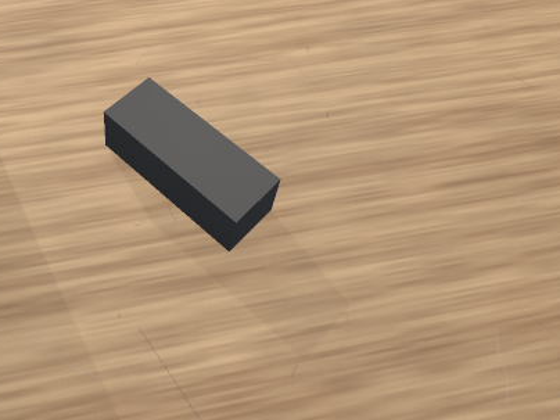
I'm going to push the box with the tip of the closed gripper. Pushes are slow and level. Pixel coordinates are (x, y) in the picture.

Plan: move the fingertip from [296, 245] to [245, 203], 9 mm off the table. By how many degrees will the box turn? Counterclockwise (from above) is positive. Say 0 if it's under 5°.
0
